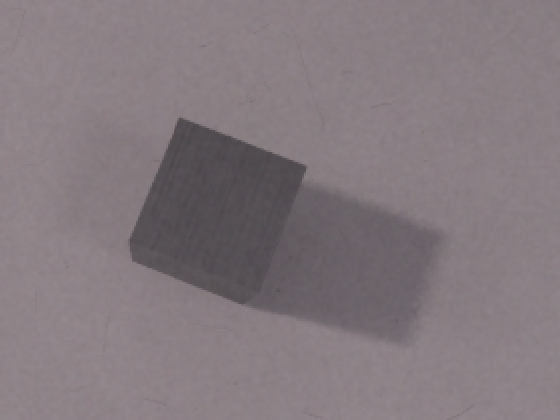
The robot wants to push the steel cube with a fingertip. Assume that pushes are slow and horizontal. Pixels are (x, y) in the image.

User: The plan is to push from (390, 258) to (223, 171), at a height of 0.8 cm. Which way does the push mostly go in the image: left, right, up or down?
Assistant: left

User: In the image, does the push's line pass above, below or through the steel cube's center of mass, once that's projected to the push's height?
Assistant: Above it

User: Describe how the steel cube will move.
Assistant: It slides, and turns counterclockwise by about 60° (seen from above).
